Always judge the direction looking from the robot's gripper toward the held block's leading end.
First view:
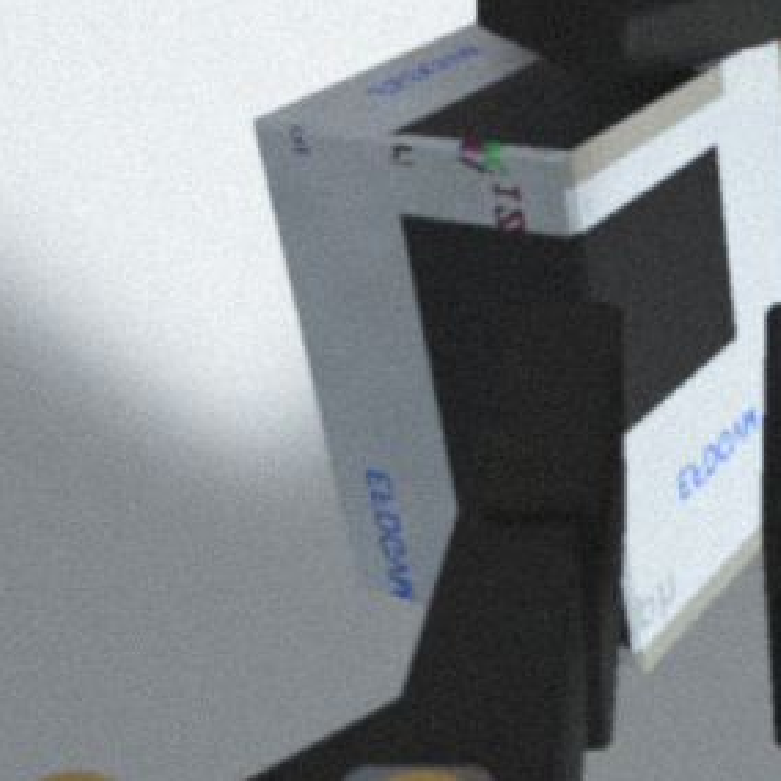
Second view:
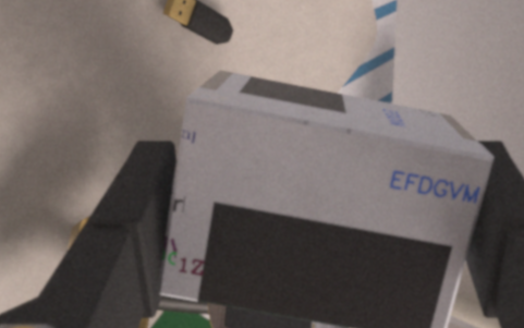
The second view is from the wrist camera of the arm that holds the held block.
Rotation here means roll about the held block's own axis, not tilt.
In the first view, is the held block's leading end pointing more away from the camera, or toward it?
Toward
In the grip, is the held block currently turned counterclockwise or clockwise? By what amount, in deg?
Clockwise, 11°
